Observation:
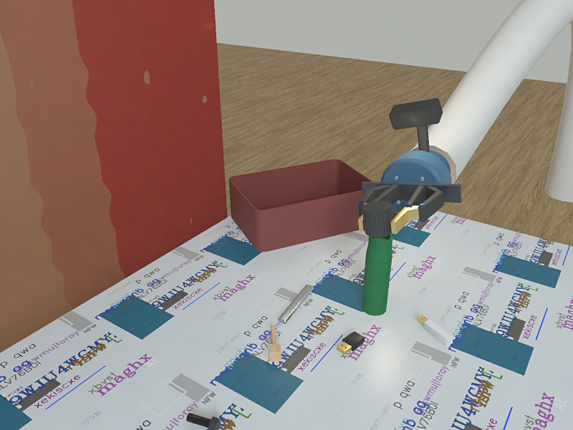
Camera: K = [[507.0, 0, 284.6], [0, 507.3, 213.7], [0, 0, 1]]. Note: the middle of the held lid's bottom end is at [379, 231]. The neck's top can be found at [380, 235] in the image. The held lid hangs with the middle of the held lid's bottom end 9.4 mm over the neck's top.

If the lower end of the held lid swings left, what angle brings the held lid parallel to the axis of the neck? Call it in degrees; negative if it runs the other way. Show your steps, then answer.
Lower end at [379, 231]
20 mm back along its center line: [377, 214]
If it were straight, that would be at [381, 215]
The difference has a component of 3.4 px left
At about 0.92 px/mm, that's 3.4 / 0.92 = 3.7 mm
Its tail end leans asin(3.7 / 20) = 11° that way, so its lower end points right
=> 11
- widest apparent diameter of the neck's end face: 23 px
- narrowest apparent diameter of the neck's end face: 11 px
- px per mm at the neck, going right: 0.9
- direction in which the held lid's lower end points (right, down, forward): [0.17, 0.92, 0.36]
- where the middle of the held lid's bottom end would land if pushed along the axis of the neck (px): [378, 238]
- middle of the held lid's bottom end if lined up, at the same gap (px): [381, 228]
